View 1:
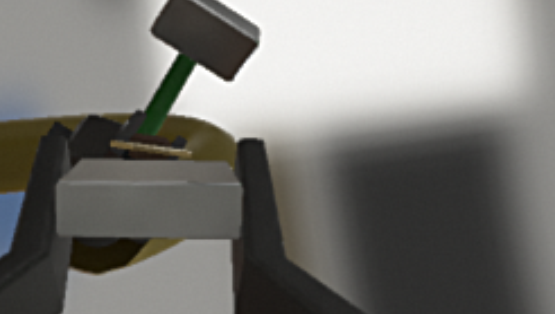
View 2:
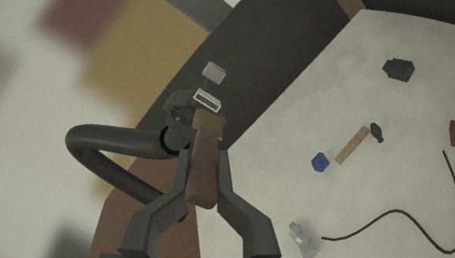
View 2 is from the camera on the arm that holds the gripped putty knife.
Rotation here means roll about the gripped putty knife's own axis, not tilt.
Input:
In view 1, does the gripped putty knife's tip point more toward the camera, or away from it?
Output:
toward
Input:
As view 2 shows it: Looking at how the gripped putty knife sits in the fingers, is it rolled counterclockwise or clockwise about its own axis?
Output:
clockwise
